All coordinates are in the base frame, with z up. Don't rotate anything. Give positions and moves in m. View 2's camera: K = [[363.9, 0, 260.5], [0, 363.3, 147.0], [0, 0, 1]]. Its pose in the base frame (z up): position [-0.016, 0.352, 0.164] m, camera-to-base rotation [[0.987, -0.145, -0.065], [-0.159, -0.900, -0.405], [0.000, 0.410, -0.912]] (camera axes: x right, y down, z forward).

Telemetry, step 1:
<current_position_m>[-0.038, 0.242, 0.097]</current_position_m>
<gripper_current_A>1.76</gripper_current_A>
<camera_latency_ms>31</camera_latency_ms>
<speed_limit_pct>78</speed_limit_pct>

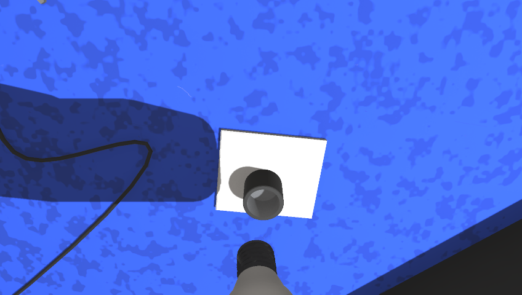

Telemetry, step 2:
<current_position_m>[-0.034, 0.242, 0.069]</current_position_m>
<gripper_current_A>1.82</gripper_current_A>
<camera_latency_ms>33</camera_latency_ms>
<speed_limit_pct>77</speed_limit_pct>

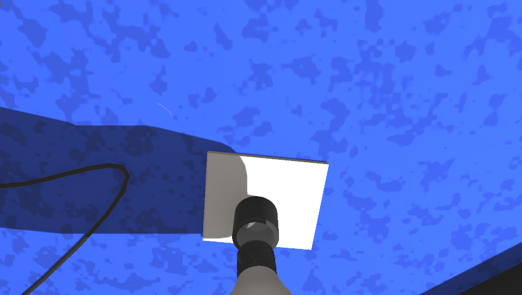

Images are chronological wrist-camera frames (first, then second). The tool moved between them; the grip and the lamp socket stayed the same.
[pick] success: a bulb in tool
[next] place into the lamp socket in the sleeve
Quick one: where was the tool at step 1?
[-0.038, 0.242, 0.097]
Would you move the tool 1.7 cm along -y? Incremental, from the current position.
[0.000, -0.017, 0.000]
